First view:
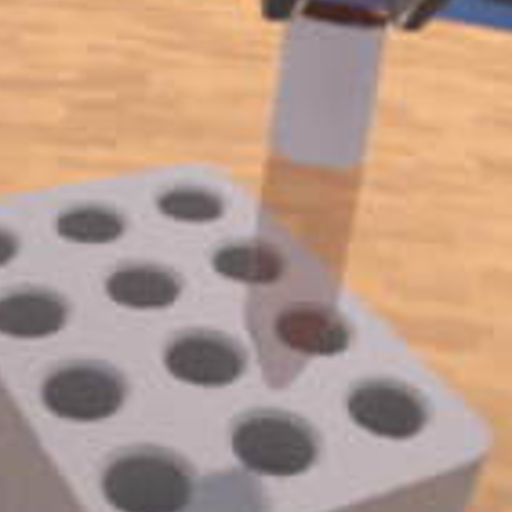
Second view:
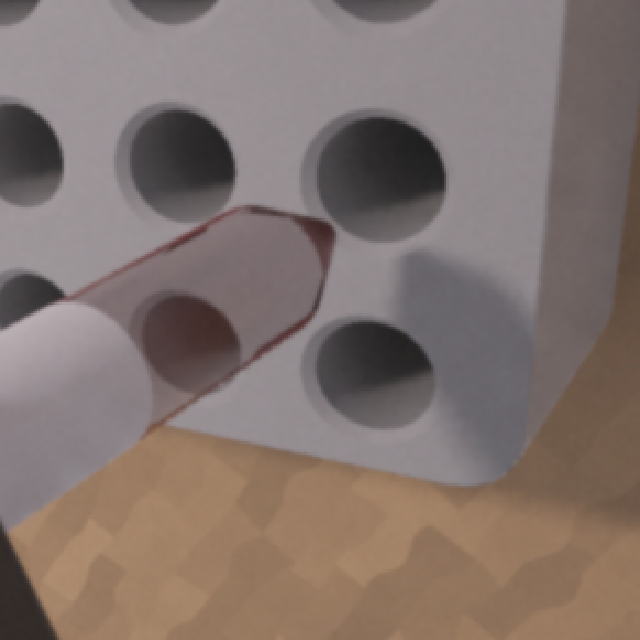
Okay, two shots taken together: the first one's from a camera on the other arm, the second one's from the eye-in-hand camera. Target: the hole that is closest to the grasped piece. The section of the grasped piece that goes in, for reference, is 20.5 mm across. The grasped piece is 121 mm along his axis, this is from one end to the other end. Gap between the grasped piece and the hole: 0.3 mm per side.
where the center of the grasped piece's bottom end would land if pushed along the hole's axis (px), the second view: (364, 196)
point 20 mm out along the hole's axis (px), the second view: (324, 229)
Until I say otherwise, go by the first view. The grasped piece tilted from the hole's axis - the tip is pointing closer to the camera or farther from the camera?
closer
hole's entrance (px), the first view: (275, 440)
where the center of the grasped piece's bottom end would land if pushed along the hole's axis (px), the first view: (265, 438)
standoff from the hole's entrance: 17.6 mm
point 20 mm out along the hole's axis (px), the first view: (289, 378)
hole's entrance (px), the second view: (374, 185)
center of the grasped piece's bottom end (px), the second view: (321, 235)
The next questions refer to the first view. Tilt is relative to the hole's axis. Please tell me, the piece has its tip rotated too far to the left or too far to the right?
Too far to the right.
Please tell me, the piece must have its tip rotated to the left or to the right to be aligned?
To the left.
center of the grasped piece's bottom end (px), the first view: (276, 384)
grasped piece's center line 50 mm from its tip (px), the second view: (130, 351)
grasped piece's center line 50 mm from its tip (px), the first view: (309, 191)
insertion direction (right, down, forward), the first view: [-0.07, 0.70, 0.71]
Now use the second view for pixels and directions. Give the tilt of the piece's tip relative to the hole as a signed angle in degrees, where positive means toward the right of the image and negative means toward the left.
+6.0°
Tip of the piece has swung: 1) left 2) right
2
